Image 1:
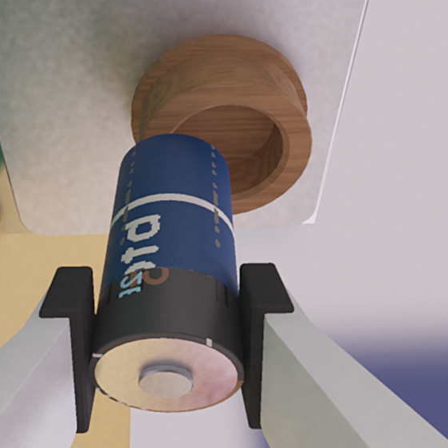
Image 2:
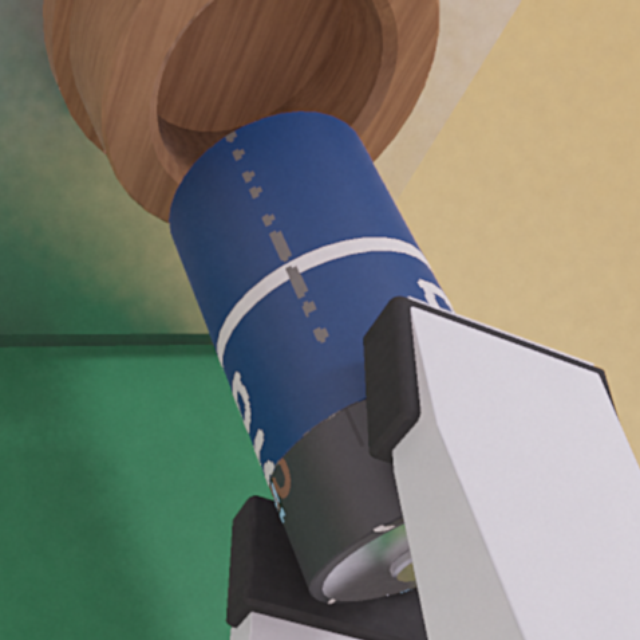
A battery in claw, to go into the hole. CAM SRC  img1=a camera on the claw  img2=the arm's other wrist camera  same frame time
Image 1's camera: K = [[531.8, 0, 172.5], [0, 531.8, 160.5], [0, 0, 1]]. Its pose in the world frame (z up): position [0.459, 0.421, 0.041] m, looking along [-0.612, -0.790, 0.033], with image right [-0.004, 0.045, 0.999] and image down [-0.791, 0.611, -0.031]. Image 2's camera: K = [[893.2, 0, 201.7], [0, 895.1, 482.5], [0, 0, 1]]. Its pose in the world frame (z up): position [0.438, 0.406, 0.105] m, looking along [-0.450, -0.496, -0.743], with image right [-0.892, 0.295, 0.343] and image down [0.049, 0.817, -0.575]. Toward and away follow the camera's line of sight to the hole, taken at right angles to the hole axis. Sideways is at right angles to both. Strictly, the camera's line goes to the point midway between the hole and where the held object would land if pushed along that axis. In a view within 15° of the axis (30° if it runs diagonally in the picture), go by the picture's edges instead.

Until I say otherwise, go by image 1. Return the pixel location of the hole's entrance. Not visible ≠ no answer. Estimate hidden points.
(225, 156)

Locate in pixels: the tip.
(174, 176)

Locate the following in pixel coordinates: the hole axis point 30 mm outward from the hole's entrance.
(244, 256)

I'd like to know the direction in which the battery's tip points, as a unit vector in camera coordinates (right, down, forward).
[0.03, -0.64, 0.77]

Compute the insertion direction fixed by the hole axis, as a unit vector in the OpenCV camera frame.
[-0.05, -0.64, 0.76]

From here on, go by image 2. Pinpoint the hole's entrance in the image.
(275, 94)

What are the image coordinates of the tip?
(267, 196)

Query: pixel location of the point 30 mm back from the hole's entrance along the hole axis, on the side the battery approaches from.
(389, 280)

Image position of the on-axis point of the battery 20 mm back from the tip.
(324, 321)

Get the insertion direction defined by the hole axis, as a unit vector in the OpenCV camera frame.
[-0.33, -0.81, 0.48]

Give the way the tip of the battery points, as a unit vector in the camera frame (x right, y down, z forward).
[-0.30, -0.85, 0.42]

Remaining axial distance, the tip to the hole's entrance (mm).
2.1 mm

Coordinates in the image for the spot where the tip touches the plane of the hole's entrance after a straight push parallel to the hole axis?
(261, 185)

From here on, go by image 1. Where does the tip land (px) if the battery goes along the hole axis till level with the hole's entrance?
(173, 170)

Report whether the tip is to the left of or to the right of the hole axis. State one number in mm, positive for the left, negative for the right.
+12.7

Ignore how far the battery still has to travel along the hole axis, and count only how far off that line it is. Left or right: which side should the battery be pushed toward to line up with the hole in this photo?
right

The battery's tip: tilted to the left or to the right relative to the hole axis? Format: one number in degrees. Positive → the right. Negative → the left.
+4

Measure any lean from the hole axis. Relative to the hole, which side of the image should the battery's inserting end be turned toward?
Left

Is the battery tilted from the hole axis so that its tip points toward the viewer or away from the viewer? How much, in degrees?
1° away

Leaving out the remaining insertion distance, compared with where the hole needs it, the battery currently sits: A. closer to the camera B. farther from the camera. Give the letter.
B

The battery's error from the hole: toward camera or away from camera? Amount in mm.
Away from camera, 2.2 mm.

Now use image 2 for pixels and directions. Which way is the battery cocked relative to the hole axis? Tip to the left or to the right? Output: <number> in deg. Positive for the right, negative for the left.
+3

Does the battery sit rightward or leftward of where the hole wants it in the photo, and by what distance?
Leftward, 6.8 mm

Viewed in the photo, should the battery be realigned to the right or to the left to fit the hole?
Right
